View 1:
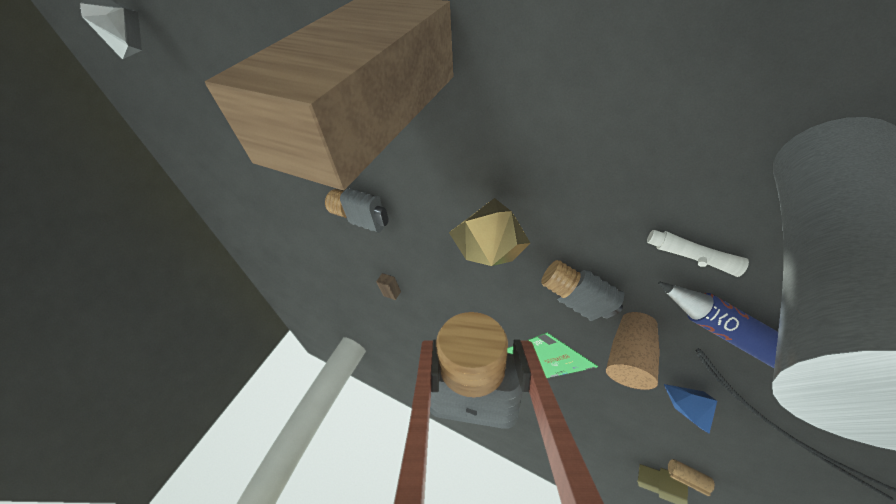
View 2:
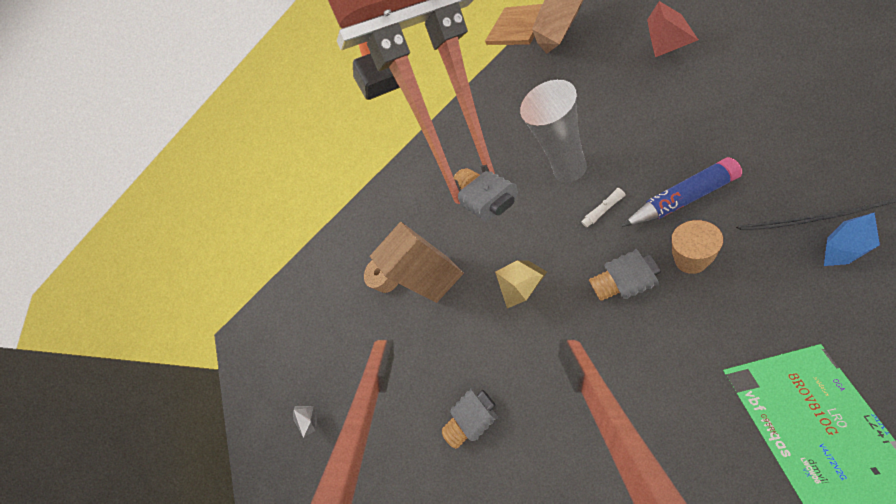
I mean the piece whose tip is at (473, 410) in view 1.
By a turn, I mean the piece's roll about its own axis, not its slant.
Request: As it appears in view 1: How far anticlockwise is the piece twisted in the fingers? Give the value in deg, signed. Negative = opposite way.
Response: -10.5
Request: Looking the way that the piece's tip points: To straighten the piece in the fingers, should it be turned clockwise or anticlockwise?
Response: anticlockwise
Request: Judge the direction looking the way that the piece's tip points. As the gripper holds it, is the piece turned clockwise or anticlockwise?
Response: clockwise
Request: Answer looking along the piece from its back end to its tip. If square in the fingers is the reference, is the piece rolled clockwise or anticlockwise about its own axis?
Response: clockwise
